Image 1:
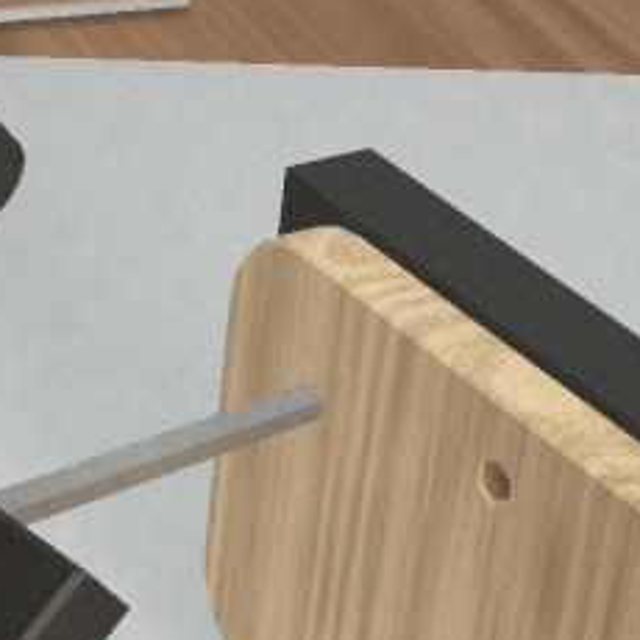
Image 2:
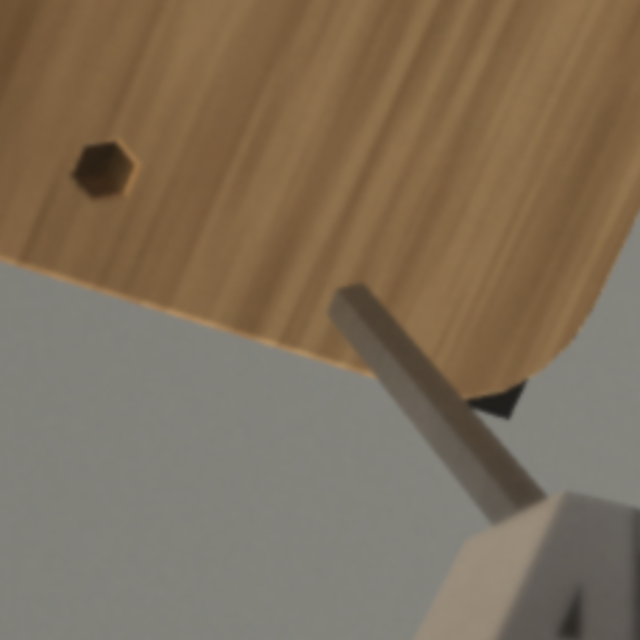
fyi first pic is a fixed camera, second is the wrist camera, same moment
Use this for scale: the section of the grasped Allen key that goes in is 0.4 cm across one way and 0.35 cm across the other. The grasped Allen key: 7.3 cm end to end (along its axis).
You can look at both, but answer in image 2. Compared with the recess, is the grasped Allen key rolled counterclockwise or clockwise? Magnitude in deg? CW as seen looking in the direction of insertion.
Counterclockwise, 3°

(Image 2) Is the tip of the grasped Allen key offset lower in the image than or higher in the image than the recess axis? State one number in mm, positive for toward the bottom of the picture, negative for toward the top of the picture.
10.3

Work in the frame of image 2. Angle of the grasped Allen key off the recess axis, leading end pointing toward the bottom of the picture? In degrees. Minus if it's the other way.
1

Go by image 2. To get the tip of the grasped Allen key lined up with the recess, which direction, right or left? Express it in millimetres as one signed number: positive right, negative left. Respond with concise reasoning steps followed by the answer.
Leading end at (352,306), recess at (105,171)
Gap along the axis ≈ 8.8 mm
Pushed straight in, it lands at (307,266)
Its miss has a component of 190.1 px right
Scale that way ≈ 13.33 px/mm
Offset = 190.1 / 13.33 = 14.3 mm
So: -14.3

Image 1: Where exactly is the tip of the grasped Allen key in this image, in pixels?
(311,401)

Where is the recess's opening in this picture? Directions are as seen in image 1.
(493,483)

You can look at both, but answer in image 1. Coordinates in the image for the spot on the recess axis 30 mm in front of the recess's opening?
(234,570)

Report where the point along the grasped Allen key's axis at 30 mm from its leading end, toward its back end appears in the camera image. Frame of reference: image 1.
(64,489)

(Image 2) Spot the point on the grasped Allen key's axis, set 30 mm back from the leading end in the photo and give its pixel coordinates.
(491,475)

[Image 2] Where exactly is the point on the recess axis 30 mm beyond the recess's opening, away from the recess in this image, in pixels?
(253,320)

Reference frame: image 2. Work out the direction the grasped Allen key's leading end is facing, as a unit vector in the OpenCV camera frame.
[-0.41, -0.40, 0.82]

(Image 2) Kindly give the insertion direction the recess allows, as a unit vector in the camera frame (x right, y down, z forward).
[-0.51, -0.40, 0.76]

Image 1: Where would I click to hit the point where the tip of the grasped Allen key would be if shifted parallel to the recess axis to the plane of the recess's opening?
(384,380)

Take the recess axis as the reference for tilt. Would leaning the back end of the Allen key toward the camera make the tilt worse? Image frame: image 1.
Yes
